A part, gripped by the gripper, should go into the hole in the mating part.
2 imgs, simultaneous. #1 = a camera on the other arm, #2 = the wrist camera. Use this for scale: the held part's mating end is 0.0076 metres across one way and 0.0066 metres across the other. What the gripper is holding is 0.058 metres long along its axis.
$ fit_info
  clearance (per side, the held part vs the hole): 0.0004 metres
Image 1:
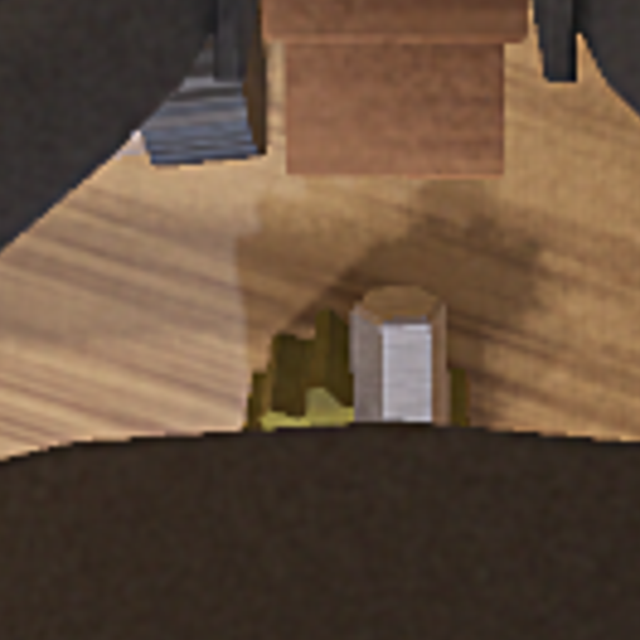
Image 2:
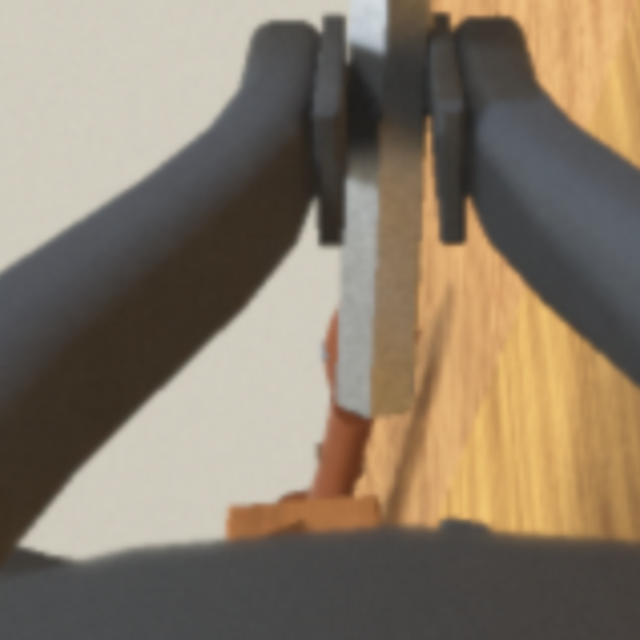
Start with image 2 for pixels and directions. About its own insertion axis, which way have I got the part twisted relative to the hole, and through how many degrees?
Clockwise, through 10 degrees.
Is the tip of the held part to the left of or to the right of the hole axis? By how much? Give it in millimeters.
Right, 7.9 mm
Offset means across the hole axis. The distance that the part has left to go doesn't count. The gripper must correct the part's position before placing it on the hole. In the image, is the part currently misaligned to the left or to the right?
To the right
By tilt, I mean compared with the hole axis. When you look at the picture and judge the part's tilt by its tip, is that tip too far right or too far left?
The tip is too far left.
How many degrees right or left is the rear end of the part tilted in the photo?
7° right.
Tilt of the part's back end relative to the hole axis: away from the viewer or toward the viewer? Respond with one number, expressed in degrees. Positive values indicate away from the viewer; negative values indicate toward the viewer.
1
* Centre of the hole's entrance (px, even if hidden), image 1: (394, 153)
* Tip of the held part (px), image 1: (398, 302)
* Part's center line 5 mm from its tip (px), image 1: (399, 360)
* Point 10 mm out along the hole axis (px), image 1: (395, 283)
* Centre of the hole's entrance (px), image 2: (301, 545)
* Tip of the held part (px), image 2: (375, 401)
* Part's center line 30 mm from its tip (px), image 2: (388, 83)
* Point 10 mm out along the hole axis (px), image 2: (292, 448)
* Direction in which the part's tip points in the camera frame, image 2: [-0.03, 0.97, 0.25]
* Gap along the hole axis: 14.0 mm
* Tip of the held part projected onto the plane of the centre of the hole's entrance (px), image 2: (386, 538)
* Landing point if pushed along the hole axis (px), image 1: (397, 127)
